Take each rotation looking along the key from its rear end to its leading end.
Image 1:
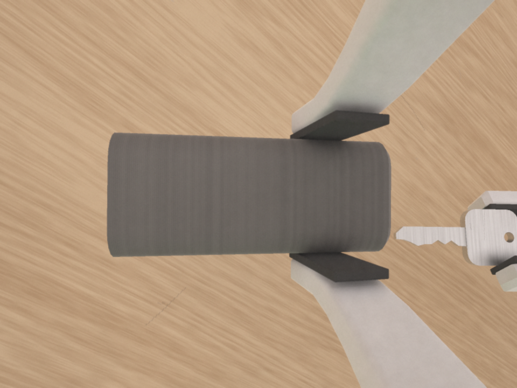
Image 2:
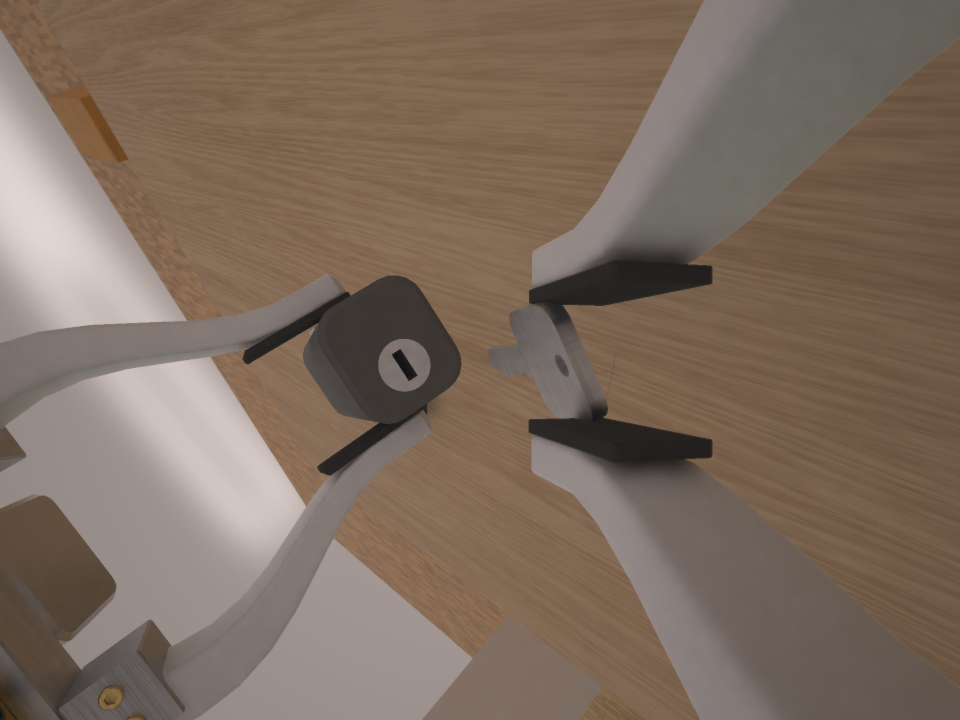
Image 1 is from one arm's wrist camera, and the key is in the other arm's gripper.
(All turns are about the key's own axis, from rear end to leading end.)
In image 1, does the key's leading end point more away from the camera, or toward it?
toward

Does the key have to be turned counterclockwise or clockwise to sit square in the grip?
clockwise
